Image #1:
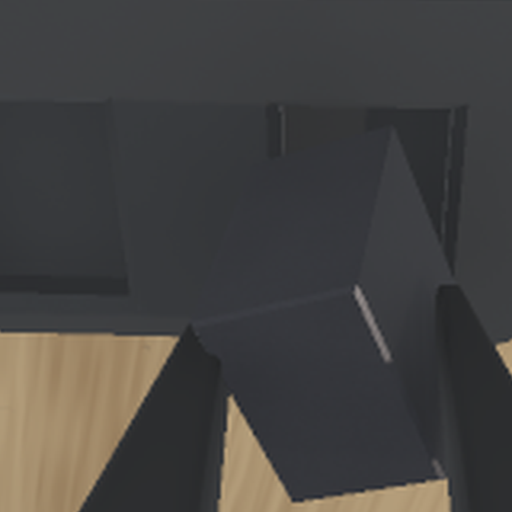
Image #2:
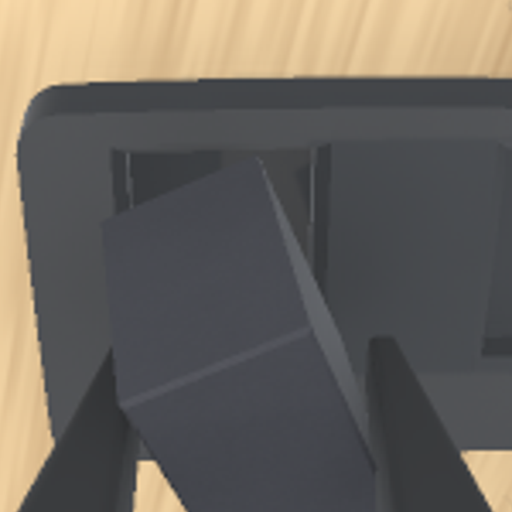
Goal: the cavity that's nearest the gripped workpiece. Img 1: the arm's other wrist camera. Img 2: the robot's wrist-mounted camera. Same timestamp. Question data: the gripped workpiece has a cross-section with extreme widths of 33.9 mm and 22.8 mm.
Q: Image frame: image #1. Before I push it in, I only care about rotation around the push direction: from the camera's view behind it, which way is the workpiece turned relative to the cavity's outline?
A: Counterclockwise
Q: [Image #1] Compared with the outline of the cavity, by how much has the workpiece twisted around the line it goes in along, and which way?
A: Anticlockwise, 22°.
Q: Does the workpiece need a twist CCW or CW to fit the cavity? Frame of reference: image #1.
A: It needs a 22° twist CW.
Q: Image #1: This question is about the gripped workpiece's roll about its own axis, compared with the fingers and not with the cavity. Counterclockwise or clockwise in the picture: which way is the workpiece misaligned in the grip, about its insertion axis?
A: counterclockwise
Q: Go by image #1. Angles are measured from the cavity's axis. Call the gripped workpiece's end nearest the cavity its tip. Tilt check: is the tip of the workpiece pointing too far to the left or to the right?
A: right
